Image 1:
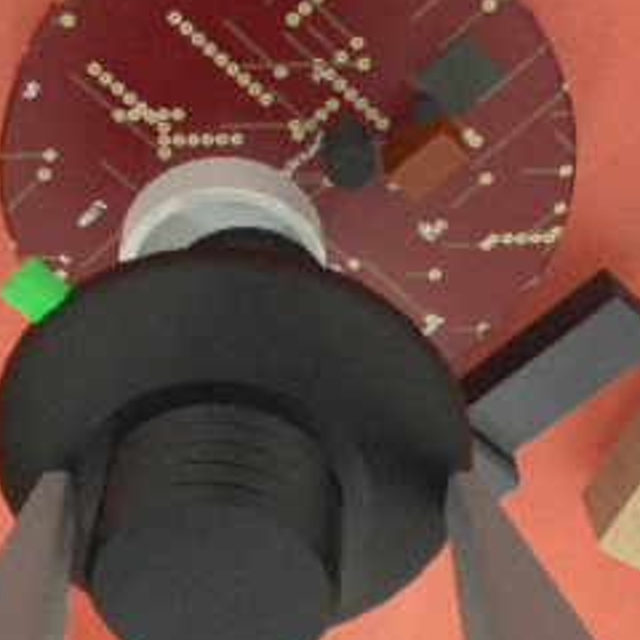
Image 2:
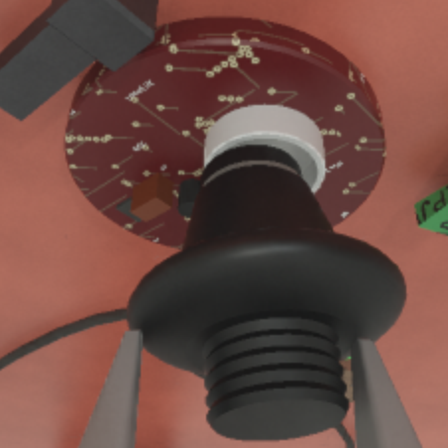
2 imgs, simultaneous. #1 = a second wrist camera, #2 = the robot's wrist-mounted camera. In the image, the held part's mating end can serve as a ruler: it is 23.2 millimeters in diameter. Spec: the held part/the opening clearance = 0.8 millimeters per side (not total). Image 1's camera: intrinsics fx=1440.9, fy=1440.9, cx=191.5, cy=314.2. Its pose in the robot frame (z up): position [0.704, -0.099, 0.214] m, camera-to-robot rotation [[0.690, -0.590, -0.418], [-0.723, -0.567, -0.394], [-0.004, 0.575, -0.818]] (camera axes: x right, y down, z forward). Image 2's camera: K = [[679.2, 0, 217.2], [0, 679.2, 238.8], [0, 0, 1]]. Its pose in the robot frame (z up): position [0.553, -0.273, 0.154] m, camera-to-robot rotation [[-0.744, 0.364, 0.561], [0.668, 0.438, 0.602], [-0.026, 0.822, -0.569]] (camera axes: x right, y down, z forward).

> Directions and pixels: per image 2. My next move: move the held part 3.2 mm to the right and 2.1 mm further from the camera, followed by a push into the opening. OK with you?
Not yet. Tilt the held part's tail end 5.2° to the left and 2.6° nearer to the camera, pivoting on its tip. Then make that move, and guide it straight in.
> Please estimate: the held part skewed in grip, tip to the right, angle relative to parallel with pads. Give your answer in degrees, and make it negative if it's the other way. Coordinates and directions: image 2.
-4.7
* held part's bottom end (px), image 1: [248, 297]
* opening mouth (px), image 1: [222, 279]
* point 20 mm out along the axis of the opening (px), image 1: [224, 368]
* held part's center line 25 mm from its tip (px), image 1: [234, 407]
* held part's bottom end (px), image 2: [250, 175]
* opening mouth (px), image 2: [264, 175]
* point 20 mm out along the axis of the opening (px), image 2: [265, 246]
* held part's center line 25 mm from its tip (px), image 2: [261, 270]
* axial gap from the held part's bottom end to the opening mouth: 1.9 mm
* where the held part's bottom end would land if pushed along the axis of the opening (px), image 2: [250, 169]
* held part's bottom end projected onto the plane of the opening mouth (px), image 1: [247, 289]
